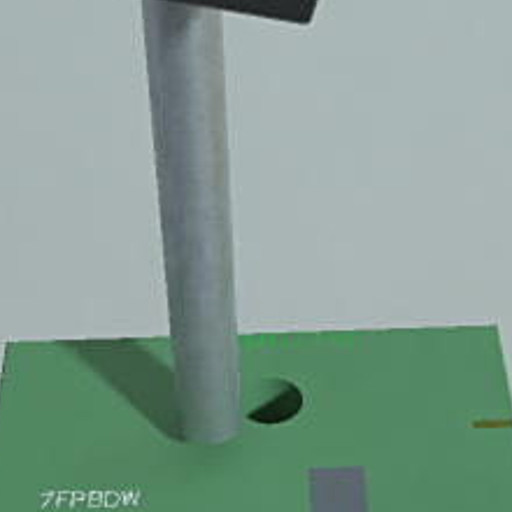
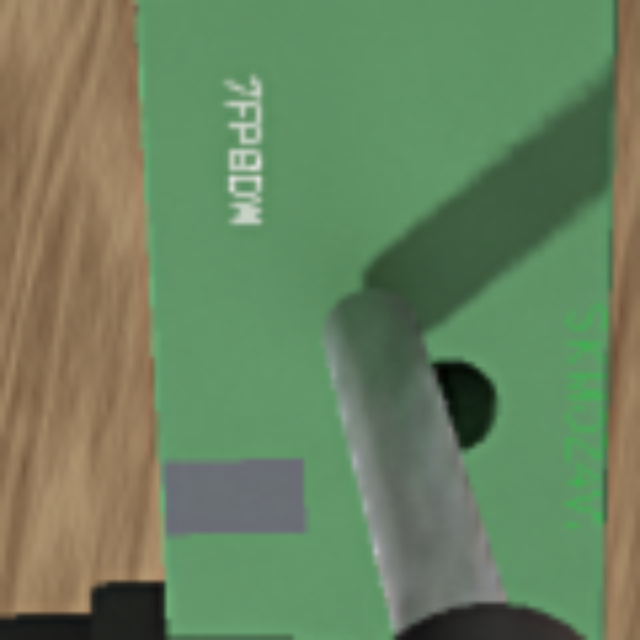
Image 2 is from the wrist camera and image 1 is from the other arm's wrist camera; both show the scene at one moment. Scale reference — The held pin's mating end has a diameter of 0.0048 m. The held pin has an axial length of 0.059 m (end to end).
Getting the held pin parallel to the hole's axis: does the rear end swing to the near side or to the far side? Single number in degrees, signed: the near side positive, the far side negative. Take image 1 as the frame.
5

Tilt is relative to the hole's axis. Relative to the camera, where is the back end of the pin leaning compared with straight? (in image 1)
Away from the camera

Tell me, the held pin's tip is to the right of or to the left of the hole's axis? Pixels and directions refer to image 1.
left

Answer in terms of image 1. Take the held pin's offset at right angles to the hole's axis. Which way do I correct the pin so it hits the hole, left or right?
right

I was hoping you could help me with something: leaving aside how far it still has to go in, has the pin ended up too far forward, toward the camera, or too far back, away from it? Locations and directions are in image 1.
forward

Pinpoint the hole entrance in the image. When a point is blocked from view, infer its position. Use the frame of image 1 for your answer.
[270, 400]

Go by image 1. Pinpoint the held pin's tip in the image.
[209, 423]

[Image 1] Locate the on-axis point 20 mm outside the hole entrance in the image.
[263, 188]

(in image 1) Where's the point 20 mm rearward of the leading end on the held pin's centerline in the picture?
[194, 192]

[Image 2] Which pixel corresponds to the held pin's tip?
[371, 334]

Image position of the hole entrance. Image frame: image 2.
[447, 406]

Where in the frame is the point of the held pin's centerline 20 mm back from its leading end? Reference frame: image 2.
[420, 509]

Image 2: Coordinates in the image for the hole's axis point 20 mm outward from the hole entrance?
[466, 588]

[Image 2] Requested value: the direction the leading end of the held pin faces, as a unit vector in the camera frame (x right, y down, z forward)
[-0.11, -0.47, 0.88]

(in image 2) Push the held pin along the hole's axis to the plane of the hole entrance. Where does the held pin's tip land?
[370, 322]

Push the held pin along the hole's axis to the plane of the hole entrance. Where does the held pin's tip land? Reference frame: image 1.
[210, 437]
